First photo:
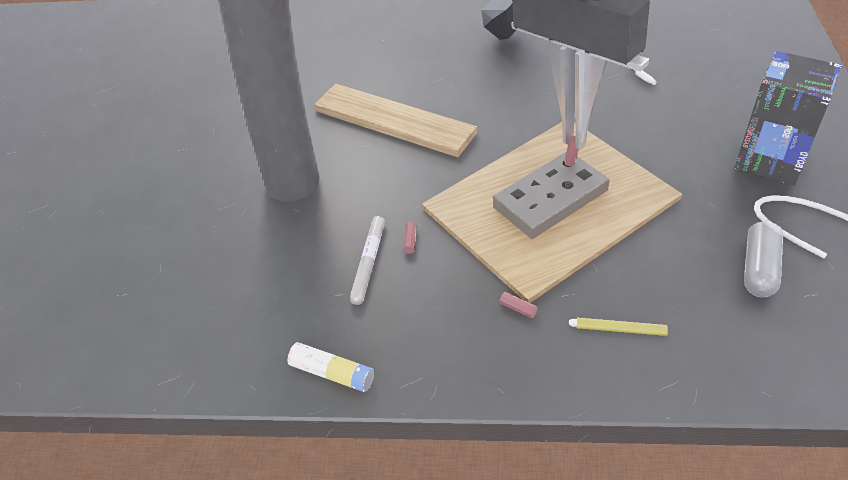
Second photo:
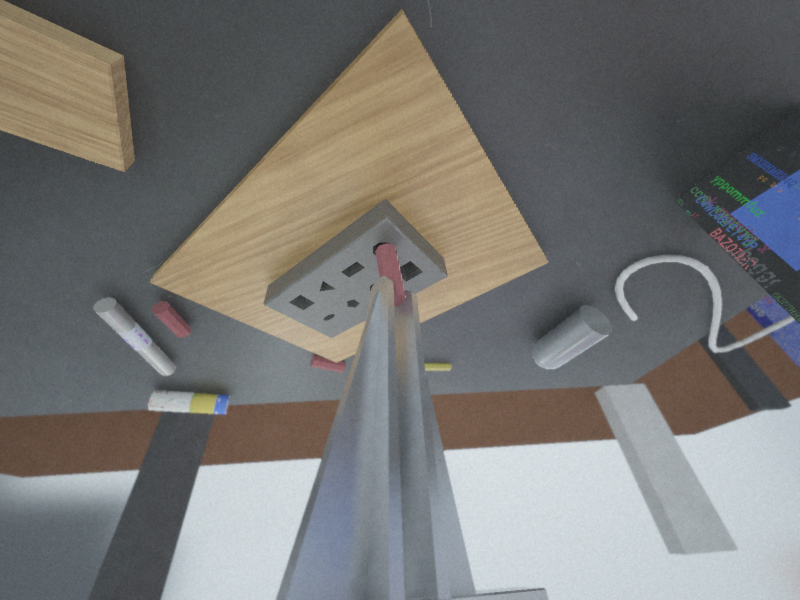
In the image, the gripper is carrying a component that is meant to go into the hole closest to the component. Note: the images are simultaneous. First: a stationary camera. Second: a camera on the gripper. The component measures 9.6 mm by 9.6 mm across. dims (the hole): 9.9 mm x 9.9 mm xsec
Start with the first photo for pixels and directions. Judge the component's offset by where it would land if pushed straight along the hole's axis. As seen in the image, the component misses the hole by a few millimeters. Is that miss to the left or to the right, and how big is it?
To the right, 1.3 mm

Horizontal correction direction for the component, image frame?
left

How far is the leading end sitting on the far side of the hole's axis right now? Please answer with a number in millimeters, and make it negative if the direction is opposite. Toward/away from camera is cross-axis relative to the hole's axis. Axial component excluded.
0.4

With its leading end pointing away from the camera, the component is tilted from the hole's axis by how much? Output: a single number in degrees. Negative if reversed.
3

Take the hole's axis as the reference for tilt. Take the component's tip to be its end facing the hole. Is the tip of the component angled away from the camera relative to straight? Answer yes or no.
yes

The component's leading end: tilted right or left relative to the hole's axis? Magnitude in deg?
Left, 6 degrees
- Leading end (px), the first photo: x=569, y=162
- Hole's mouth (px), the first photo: x=568, y=163
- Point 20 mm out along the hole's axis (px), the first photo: x=569, y=146
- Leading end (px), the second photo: x=386, y=251
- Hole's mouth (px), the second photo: x=383, y=250
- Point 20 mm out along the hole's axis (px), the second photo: x=384, y=281
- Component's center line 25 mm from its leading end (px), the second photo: x=393, y=293
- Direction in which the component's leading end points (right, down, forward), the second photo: [-0.15, -0.83, 0.54]
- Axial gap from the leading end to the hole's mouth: 0.7 mm
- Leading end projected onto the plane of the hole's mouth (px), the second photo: x=386, y=249
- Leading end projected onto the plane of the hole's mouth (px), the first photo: x=569, y=162

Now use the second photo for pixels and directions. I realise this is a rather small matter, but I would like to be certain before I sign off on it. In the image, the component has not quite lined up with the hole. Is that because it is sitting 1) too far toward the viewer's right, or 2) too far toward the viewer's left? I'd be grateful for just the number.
1

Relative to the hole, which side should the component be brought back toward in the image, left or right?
Left
